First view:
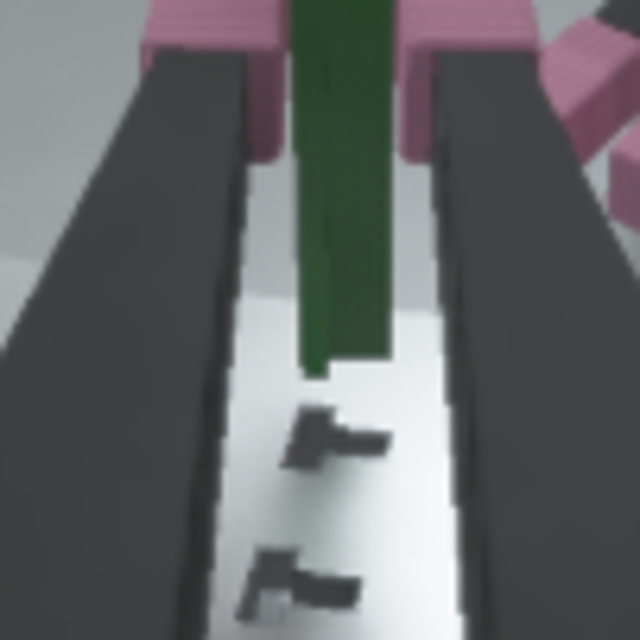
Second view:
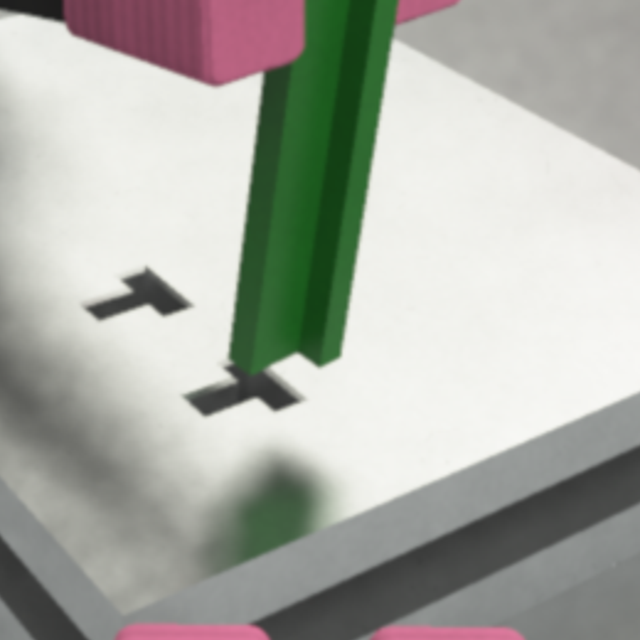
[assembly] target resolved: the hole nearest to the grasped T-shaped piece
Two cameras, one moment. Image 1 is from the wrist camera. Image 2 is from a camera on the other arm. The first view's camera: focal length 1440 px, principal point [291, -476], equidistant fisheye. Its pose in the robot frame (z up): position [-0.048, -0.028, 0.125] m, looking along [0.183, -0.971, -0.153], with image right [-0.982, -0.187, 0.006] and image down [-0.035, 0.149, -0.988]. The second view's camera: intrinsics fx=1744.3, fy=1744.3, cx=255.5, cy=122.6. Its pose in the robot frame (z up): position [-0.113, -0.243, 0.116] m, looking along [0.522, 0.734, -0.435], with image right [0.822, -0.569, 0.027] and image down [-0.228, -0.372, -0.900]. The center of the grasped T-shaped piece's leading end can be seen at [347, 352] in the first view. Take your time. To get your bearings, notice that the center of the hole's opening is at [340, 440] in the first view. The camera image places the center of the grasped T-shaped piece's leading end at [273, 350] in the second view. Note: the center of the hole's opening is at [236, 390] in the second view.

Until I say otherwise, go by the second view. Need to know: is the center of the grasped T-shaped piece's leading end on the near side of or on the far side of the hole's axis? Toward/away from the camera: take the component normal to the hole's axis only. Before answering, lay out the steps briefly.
The second view: tip at [273, 350], hole at [236, 390]
The first view: tip at [347, 352], hole at [340, 440]
Let g be the gap along the axis, d the offset away from the second view's camera, and s the offset to the right in the second view
s ≈ 3.4 mm
In the second view it looks 3.6 mm out along the axis: 0.82 g + 0.57 d - 0.01 s = 3.6
In the first view it looks 8.8 mm out along the axis: 0.7 g - 0.51 d + 0.49 s = 8.8
Solving: g = 7.2 mm, d = -4.0 mm
Answer: near side
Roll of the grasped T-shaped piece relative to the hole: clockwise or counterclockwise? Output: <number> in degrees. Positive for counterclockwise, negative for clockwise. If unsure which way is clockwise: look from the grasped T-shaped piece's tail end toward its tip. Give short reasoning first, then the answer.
Across its tip, its midline runs from [241, 327] to [307, 374]
Matched to the hole, that would run from [247, 325] to [301, 376]
So it's rolled about 9° counterclockwise
Answer: 9
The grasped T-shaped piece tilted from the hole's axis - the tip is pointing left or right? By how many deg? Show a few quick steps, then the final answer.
Tip at [273, 350]
30 mm back along its center line: [315, 55]
If it were straight, that would be at [285, 47]
The difference has a component of 30.0 px right
At about 12.03 px/mm, that's 30.0 / 12.03 = 2.5 mm
Its tail end leans asin(2.5 / 30) = 5° that way, so its tip points left
Answer: 5° left
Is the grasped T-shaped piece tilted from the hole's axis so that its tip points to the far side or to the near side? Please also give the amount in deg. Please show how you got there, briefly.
If it were straight, the grasped T-shaped piece would be seen about 57° from end-on
It's seen about 55° from end-on
Its tail end leans 57 - 55 = 2° to the near side, so its tip points to the far side
Answer: 2° to the far side
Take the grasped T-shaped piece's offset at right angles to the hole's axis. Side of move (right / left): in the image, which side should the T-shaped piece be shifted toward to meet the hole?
Left
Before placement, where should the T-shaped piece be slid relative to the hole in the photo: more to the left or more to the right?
It should be slid more to the left.
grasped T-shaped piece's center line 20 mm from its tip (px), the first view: [344, 179]
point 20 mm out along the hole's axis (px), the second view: [240, 204]
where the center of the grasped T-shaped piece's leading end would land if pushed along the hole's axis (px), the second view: [271, 416]
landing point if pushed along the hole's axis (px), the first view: [345, 404]
